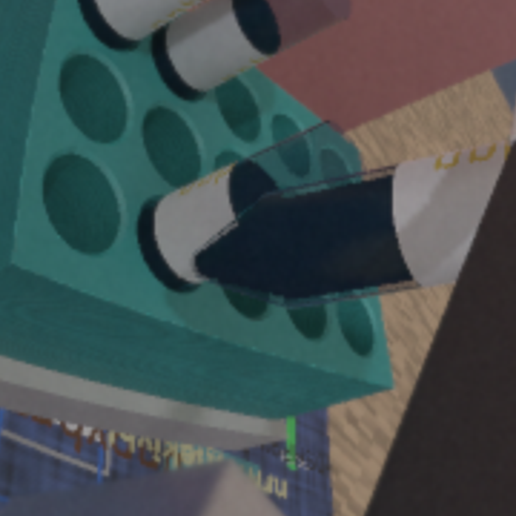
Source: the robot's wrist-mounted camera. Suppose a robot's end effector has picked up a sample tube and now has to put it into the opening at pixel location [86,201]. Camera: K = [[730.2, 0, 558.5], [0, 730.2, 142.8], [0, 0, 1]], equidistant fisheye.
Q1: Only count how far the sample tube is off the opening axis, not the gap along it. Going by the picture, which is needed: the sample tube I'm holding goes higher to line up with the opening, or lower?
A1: higher

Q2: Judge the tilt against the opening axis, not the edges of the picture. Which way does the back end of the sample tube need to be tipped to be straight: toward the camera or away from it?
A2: The back end needs to be tipped toward the camera.

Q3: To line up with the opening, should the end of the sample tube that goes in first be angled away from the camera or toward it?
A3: away

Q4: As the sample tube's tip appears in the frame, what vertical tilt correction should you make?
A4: Tip tilted down

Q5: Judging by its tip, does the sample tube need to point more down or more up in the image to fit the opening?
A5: down

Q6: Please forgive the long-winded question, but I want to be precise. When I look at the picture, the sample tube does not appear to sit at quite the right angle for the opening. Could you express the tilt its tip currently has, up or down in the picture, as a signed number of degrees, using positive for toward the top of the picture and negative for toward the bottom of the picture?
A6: +10°
